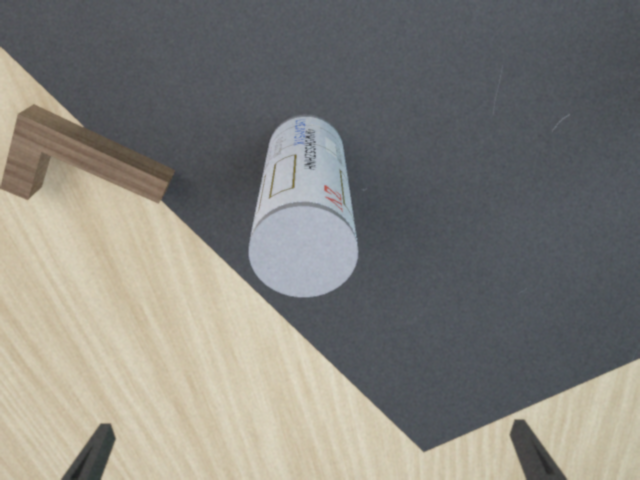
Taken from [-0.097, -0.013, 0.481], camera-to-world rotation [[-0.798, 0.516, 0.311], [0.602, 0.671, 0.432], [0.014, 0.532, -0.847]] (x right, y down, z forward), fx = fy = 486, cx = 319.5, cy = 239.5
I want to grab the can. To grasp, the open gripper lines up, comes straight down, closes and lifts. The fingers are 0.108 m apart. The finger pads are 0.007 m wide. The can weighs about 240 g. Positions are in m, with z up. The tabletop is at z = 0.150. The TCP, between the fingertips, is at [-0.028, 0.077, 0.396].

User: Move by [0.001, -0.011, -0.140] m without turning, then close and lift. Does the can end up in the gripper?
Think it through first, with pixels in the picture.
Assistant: Open fingertips: [189, 181] and [403, 180]
Their height above the table: 0.107 m
Way in: clear.
The fingers overlap it by 0.027 m from their tips.
They only catch its edge, so the first finger pushes it aside.
Answer: No

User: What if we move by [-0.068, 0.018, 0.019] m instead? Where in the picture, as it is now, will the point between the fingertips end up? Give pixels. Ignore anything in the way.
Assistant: [622, 424]

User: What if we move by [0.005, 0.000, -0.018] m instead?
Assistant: [300, 386]
